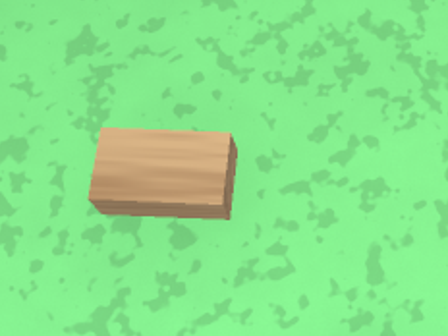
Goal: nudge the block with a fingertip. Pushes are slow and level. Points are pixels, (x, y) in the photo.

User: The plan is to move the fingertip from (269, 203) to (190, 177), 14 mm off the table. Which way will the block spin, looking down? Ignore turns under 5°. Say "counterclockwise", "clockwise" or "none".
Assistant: none
